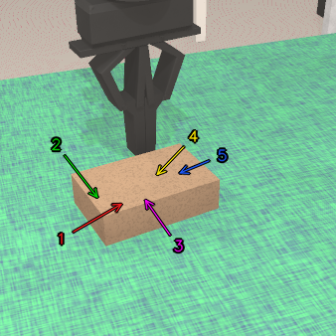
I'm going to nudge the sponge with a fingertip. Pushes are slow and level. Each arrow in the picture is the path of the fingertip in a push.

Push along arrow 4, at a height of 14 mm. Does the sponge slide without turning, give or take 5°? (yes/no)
no
